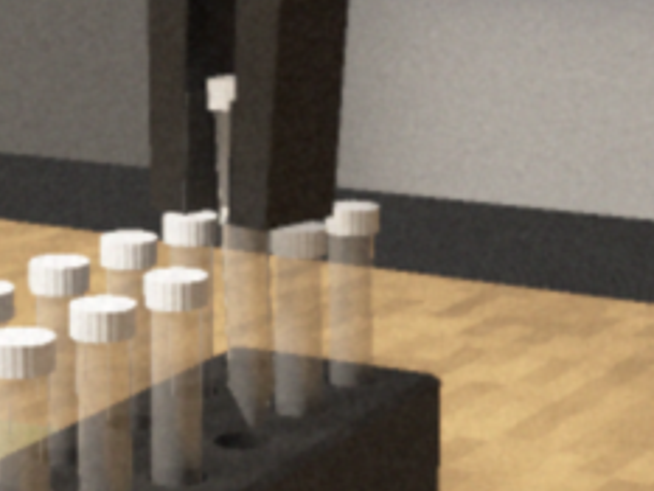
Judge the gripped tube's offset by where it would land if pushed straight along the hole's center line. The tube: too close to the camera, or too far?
Too far

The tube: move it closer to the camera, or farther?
Closer

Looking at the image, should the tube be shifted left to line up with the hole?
Yes

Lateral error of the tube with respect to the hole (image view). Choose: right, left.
Right

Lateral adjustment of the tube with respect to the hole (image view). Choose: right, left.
Left

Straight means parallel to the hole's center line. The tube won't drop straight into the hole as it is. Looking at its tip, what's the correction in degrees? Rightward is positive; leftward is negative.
-3°

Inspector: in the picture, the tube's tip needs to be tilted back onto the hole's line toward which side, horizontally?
Left

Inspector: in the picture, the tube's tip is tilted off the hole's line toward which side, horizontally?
Right
